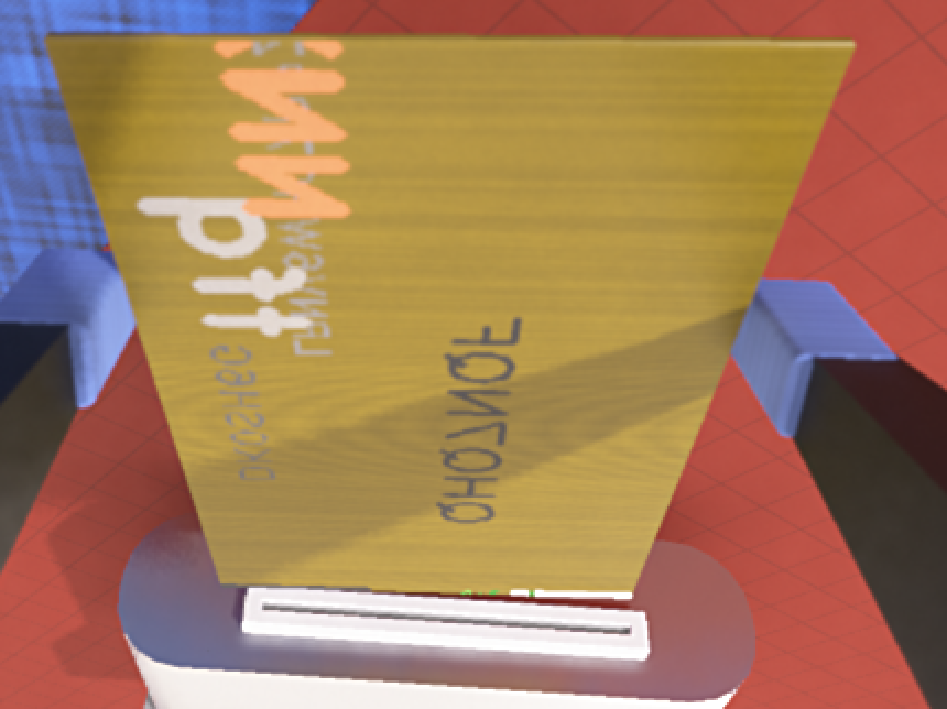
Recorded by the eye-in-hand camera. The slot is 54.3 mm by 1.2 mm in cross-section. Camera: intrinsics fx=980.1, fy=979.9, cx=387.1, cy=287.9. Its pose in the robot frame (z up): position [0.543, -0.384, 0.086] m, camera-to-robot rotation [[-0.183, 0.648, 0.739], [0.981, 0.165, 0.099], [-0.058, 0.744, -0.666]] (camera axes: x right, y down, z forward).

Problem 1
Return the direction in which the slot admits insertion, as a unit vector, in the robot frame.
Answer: [0.99, 0.16, 0.00]

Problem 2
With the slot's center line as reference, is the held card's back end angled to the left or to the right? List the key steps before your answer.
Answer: Tip at [424, 589]
50 mm back along its center line: [432, 362]
If it were straight, that would be at [454, 359]
The difference has a component of 20.8 px to the left
At about 10.61 px/mm, that's 20.8 / 10.61 = 2.0 mm
Its back end leans asin(2.0 / 50) = 2° that way, so its tip points to the right
Answer: Left

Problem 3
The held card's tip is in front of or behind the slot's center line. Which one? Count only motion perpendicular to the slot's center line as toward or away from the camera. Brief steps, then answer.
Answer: Tip at [424, 589], slot at [445, 616]
Gap along the axis ≈ 16.2 mm
Pushed straight in, it lands at [418, 638]
Its miss has a component of 26.3 px toward the viewer
Scale that way ≈ 6.64 px/mm
Offset = 26.3 / 6.64 = 4.0 mm
Answer: In front

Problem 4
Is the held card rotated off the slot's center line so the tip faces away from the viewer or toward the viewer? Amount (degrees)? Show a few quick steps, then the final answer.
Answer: If it were straight, the held card would be seen about 25° from end-on
It's seen about 24° from end-on
Its back end leans 25 - 24 = 1° toward the viewer, so its tip points away from the viewer
Answer: 1 degree away

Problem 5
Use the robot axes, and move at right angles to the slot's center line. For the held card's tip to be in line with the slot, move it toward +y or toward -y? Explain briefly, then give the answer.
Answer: Move to the right ≈ 3.4 mm, along [-0.16, 0.98, 0.12]
Move away from the viewer ≈ 4.0 mm, along [-0.02, 0.12, -0.99]
y: 3.4 × 0.98 + 4.0 × 0.12 = 3.8 mm
Answer: +y

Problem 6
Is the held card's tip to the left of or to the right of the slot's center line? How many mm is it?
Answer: 3.4 mm left

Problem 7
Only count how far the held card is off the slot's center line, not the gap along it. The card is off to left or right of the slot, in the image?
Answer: Left

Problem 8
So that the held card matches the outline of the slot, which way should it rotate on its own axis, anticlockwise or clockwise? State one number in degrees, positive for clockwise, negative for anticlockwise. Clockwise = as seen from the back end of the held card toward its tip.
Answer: +1

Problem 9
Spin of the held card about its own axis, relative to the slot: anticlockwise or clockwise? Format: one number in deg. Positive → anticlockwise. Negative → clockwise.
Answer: +1

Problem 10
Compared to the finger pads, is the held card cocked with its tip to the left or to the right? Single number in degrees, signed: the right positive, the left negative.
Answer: +2

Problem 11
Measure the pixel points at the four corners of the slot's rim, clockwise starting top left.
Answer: [269, 600], [622, 624], [623, 633], [268, 609]

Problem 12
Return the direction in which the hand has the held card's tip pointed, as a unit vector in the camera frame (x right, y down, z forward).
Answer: [0.01, 0.66, 0.75]

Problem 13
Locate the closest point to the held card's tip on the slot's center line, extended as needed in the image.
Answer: [453, 566]
